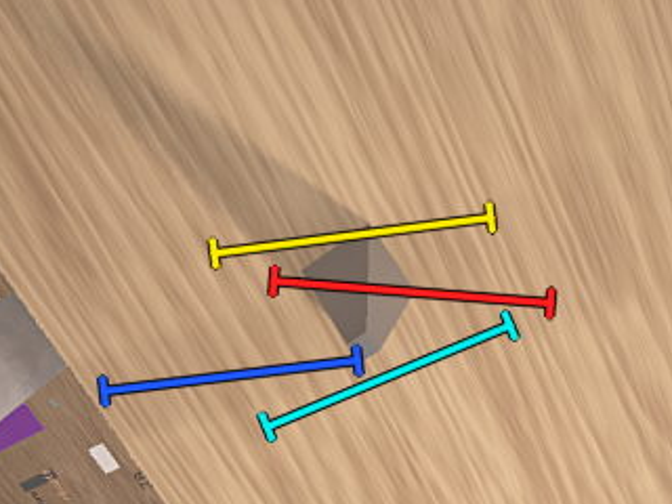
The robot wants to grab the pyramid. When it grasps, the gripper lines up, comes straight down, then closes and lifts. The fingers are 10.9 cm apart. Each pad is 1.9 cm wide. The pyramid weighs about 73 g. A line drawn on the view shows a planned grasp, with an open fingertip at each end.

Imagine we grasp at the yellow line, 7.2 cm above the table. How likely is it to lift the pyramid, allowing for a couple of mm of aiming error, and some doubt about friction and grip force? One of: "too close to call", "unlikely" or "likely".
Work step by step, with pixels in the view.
Open fingertips: (214, 253) and (490, 217)
Way in: clear.
Between the pads: nothing. They close 1.4 cm to the side of it.
Answer: unlikely
